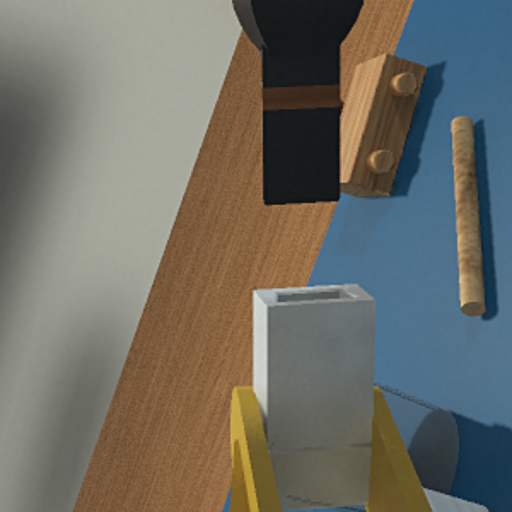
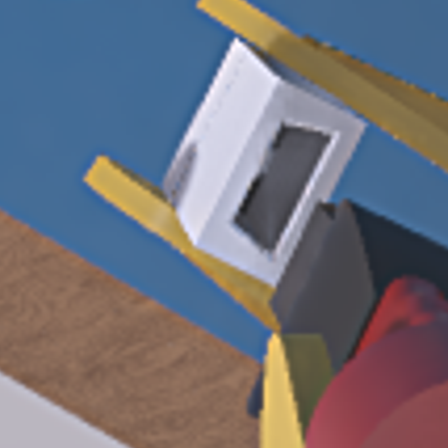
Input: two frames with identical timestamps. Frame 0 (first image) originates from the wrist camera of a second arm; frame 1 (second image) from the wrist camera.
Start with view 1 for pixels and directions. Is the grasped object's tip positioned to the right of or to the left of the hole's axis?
Left

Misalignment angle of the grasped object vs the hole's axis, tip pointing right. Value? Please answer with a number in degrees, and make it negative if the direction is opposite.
1

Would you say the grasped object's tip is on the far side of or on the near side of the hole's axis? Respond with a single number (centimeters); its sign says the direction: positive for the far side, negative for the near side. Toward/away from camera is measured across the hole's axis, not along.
-0.2

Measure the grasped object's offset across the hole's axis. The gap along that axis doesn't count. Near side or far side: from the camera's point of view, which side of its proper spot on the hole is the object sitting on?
Near side

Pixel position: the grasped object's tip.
[297, 201]

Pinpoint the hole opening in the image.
[313, 294]

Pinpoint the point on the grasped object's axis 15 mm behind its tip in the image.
[297, 59]

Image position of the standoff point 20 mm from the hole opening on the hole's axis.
[314, 113]

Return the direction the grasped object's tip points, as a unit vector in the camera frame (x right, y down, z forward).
[0.03, 0.99, 0.16]

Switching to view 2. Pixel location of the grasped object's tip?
[314, 261]

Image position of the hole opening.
[280, 184]

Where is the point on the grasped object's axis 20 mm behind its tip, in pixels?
[356, 326]

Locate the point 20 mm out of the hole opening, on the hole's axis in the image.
[327, 241]

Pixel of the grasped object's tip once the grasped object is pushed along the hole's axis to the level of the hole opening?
[289, 229]

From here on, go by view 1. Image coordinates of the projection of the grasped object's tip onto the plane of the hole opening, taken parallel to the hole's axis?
[297, 300]
